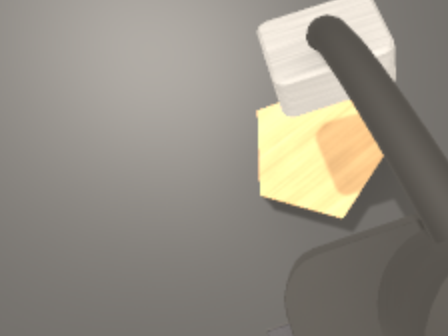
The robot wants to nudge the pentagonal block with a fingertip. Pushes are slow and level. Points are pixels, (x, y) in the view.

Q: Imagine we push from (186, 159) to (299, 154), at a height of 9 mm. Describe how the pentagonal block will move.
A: It slides along with almost no turn.
